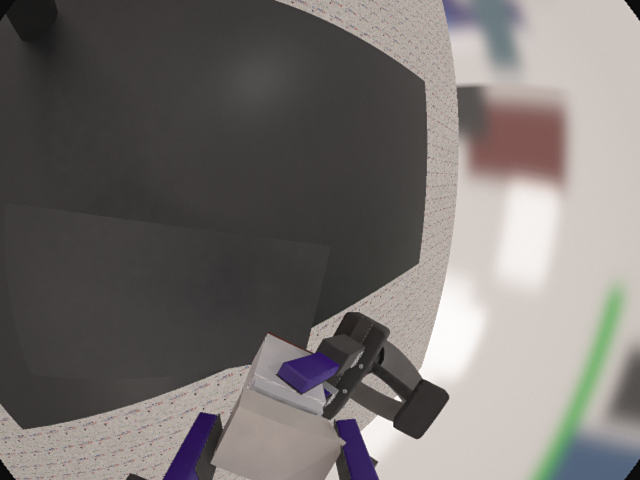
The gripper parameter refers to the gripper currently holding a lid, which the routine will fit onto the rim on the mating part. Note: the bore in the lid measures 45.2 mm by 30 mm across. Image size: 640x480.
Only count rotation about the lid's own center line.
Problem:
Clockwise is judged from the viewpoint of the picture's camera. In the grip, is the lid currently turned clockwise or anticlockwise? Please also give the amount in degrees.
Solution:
25° clockwise
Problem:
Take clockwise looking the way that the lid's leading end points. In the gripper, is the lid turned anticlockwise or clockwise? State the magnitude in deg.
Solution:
25° clockwise
